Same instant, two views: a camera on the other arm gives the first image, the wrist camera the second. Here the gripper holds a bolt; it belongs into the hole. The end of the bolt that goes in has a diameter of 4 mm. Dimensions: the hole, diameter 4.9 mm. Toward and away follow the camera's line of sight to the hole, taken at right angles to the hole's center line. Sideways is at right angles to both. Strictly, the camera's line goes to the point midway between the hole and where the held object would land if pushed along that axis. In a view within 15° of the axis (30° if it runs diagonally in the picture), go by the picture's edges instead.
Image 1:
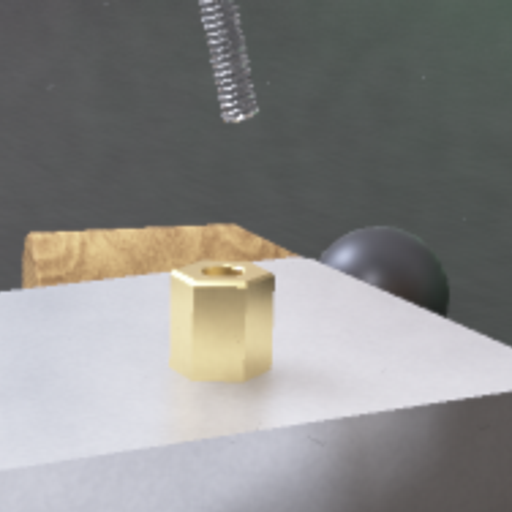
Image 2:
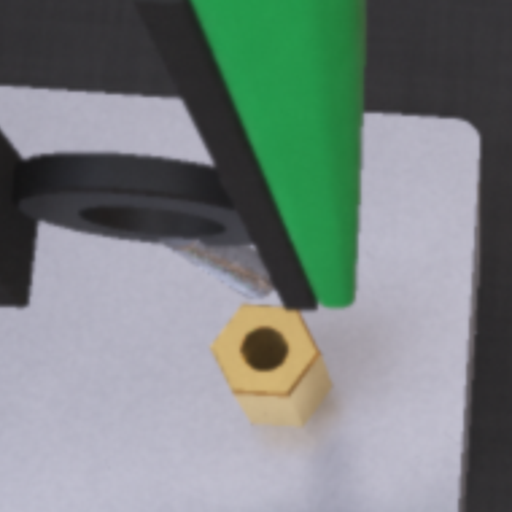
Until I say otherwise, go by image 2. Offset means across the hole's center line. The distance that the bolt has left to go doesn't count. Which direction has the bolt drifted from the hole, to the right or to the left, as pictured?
It has drifted to the right.
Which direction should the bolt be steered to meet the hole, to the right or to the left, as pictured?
It should be steered to the left.
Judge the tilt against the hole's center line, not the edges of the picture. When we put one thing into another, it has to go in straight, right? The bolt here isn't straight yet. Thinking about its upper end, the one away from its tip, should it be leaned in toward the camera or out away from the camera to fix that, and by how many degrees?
Out away from the camera, 11 degrees.
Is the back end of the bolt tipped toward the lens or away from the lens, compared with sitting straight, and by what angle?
Toward the lens, 11°
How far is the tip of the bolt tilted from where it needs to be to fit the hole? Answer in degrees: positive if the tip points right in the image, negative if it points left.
+8°
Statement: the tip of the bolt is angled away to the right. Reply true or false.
true
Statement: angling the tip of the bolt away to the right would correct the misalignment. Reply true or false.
false
